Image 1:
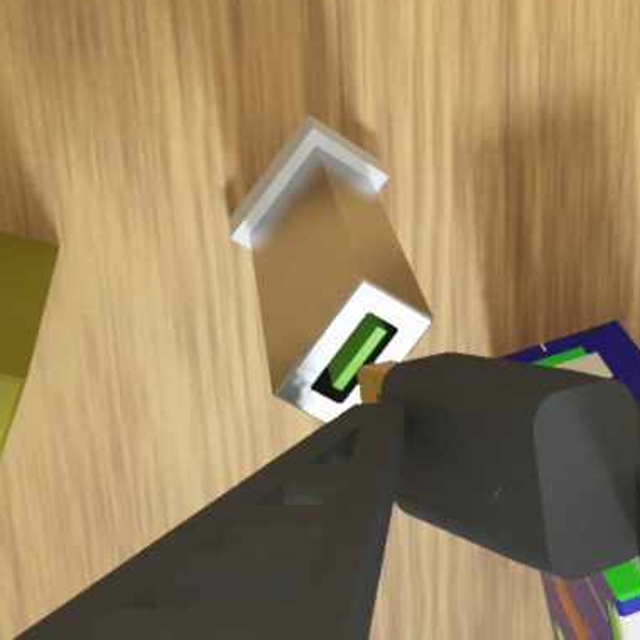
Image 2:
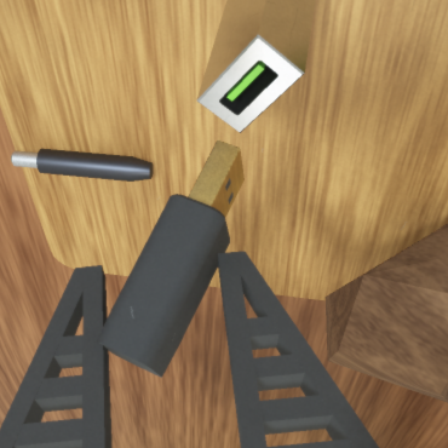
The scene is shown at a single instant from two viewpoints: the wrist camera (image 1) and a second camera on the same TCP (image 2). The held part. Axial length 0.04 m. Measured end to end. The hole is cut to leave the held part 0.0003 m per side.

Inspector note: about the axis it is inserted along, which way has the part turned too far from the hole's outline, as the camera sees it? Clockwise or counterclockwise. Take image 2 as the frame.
counterclockwise

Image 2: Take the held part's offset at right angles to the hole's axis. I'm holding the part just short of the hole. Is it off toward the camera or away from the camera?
It's off away from the camera.

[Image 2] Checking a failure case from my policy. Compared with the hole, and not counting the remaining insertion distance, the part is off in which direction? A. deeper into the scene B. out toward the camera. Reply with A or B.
A

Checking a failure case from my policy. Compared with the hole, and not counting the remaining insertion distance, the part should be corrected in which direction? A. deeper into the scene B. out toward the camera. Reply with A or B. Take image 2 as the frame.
B

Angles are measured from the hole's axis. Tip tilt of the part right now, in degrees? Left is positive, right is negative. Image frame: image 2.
-13°

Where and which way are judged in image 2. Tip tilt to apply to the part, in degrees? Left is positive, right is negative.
+13°

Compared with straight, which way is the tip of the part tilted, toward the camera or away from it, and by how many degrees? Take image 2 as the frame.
Toward the camera, 24°

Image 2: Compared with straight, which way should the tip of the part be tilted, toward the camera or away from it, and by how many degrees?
Away from the camera, 24°
